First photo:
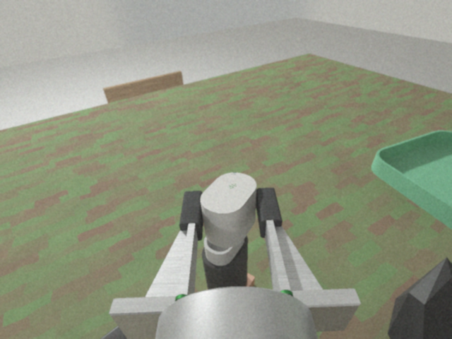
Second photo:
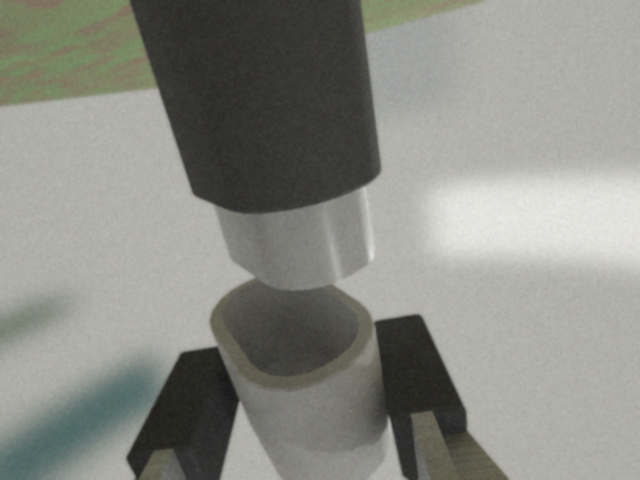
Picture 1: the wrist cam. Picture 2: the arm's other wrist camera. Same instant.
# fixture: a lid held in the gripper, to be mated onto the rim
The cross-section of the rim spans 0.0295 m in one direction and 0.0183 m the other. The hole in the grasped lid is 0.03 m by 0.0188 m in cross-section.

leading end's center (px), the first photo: [231, 224]
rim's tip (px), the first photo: [224, 234]
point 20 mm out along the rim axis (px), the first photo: [223, 212]
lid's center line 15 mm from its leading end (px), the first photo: [230, 205]
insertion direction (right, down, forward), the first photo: [0.04, 0.78, 0.63]
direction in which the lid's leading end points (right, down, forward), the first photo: [0.05, 0.82, 0.57]
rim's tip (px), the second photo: [296, 250]
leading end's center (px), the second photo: [284, 315]
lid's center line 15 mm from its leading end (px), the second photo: [302, 376]
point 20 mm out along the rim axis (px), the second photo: [318, 345]
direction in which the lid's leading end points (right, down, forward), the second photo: [-0.19, -0.88, -0.44]
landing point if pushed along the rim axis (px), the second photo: [270, 259]
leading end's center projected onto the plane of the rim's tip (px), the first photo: [231, 236]
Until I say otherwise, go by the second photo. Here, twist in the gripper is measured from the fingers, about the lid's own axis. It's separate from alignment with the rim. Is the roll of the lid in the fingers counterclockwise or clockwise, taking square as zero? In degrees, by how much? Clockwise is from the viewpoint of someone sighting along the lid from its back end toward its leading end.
32 degrees clockwise
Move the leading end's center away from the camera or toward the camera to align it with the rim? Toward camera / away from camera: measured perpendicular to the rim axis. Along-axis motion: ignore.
away
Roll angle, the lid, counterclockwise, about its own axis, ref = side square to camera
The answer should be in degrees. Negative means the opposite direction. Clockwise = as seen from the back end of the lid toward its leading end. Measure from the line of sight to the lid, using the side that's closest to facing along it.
-18
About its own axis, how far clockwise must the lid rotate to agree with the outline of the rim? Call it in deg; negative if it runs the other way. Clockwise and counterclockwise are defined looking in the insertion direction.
3
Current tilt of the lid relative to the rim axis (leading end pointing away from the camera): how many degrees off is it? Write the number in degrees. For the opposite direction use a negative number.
-4
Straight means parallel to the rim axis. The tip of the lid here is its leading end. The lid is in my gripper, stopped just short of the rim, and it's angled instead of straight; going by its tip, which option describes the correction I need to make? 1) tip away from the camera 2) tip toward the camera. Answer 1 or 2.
1
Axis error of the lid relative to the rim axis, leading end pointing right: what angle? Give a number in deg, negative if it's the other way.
-1
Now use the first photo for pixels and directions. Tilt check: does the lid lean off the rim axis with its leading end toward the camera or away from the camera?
toward
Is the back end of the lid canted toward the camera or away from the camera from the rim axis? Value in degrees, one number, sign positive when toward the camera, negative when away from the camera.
-4
